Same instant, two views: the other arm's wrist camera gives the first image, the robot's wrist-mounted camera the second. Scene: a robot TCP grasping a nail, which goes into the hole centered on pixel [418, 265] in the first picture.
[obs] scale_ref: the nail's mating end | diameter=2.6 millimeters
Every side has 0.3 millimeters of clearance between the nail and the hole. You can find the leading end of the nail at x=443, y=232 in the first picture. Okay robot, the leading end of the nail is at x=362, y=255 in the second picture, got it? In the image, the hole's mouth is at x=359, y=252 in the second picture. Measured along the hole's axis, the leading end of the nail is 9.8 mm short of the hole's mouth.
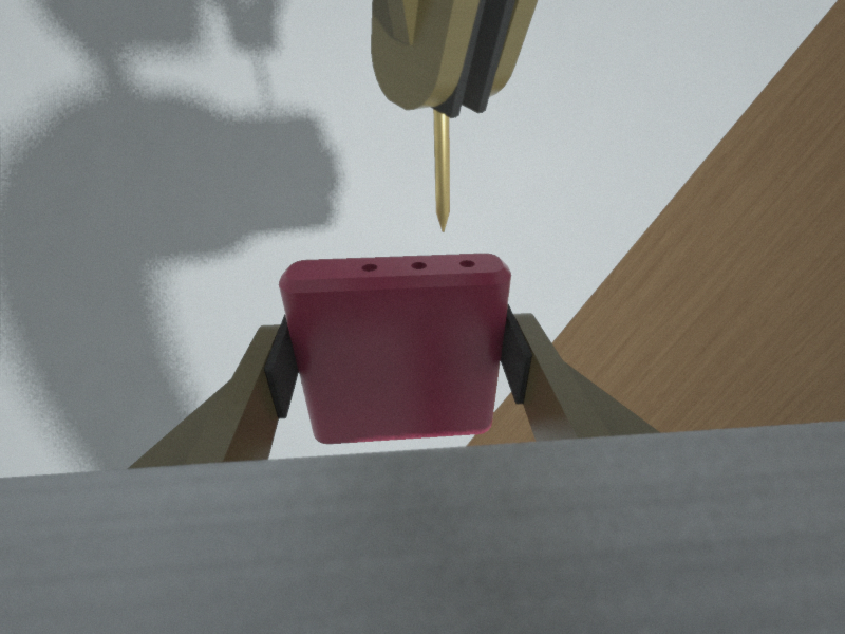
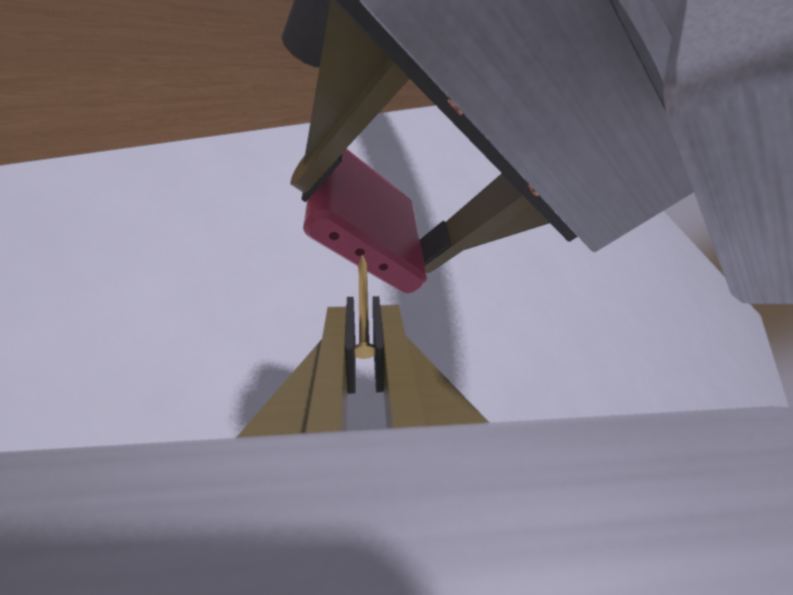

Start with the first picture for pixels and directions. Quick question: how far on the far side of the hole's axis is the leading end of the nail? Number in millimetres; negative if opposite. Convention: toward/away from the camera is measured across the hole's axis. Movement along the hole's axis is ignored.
-5.5

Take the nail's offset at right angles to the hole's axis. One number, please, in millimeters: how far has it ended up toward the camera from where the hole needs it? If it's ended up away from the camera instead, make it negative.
+5.5 mm

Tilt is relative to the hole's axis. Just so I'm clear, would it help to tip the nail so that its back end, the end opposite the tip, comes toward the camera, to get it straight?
Yes

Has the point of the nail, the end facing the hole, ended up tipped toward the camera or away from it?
Toward the camera
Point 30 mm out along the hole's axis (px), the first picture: x=416, y=105
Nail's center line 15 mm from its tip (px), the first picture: x=441, y=145
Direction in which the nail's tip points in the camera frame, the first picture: [0.04, 0.85, 0.53]
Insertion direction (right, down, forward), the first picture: [0.00, 0.83, 0.56]
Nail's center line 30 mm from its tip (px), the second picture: x=364, y=343
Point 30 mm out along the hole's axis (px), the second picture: x=361, y=326
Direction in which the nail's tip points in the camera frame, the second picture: [-0.08, -0.76, 0.65]
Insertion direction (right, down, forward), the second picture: [-0.08, -0.73, 0.68]
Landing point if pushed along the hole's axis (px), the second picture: x=361, y=234
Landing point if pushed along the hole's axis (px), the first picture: x=442, y=278
